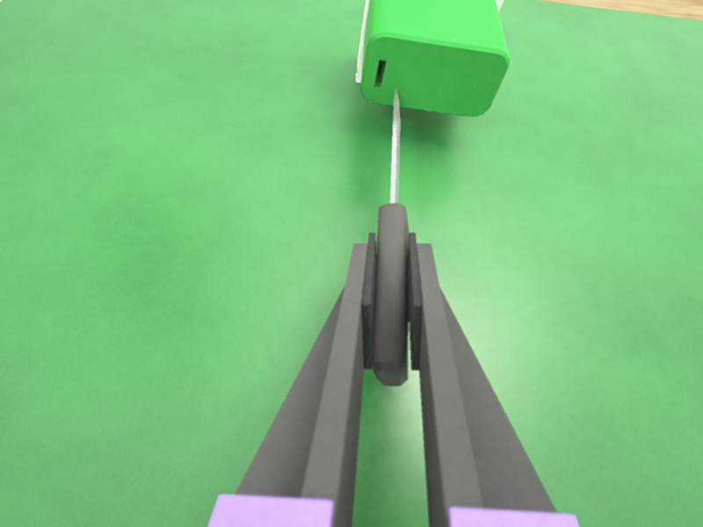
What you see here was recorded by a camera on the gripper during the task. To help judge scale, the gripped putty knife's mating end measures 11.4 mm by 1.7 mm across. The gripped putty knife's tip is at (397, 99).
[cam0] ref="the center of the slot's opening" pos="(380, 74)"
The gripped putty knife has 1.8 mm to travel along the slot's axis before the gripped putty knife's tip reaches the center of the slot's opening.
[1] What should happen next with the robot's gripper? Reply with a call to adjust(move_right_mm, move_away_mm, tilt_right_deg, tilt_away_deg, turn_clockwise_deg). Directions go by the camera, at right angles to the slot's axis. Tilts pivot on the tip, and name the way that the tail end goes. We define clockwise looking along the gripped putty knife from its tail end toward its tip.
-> adjust(-7.8, -11.3, 1, -1, 18)
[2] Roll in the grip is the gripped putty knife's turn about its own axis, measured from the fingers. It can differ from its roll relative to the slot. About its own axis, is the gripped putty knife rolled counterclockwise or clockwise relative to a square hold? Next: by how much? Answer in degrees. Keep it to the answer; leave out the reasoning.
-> Counterclockwise, 6 degrees
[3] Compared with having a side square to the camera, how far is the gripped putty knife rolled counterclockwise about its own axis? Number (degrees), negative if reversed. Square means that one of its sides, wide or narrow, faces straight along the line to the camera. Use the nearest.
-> +7
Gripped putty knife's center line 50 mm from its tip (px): (395, 184)
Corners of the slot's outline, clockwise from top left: (379, 59), (386, 60), (381, 87), (374, 86)
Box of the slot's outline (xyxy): [374, 59, 386, 87]
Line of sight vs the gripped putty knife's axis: 38 degrees
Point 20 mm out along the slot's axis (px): (378, 104)
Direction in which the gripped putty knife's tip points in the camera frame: [0.07, -0.85, 0.52]
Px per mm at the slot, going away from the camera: 2.1
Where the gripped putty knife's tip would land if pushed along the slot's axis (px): (397, 97)
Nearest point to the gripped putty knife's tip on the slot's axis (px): (379, 76)
